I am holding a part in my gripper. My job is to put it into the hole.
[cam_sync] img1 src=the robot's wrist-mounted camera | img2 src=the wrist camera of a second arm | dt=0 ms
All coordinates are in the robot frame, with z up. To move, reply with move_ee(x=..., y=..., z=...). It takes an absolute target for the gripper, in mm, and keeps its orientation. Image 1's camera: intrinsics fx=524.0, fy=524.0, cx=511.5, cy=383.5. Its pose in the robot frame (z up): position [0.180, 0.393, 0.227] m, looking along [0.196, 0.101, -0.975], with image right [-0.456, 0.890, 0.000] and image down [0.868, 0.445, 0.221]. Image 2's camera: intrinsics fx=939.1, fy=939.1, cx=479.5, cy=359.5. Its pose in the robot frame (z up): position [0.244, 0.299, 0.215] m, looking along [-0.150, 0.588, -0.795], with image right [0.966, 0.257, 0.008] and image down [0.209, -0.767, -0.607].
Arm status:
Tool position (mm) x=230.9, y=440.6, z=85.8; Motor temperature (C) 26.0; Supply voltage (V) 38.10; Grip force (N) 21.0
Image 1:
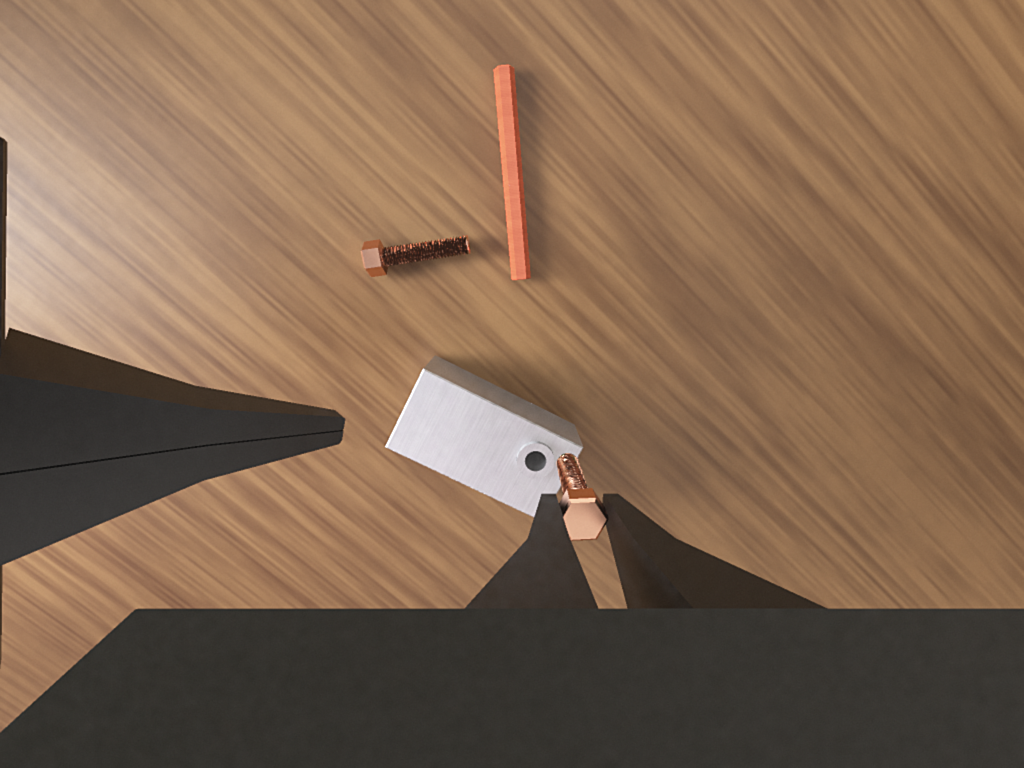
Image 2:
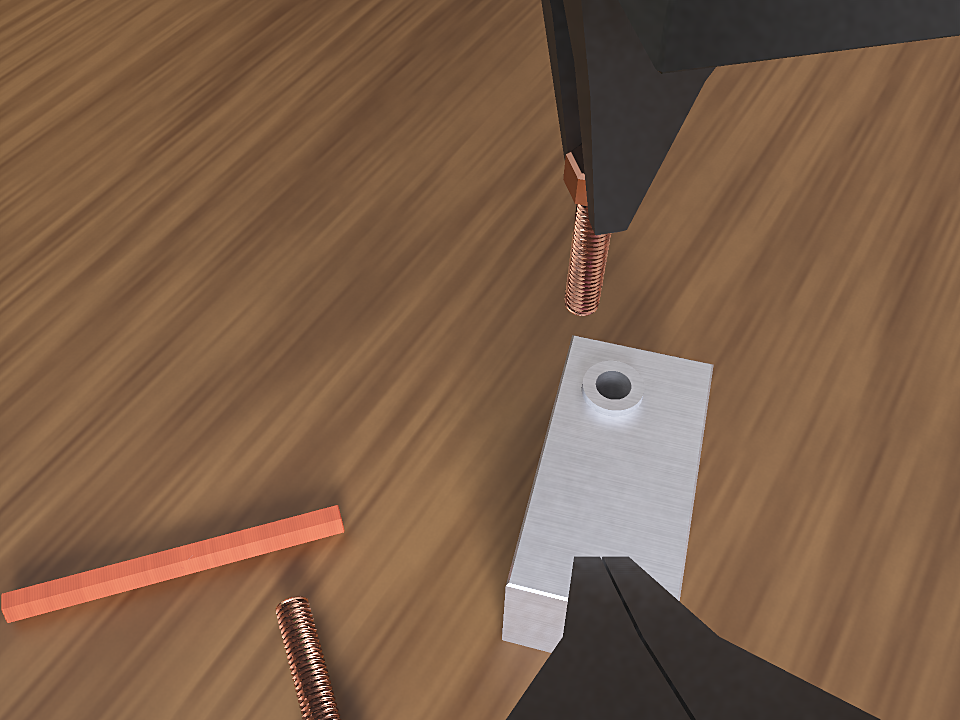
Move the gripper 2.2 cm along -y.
move_ee(x=230.9, y=418.6, z=85.8)
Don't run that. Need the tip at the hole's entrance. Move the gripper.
move_ee(x=241.8, y=434.6, z=66.1)
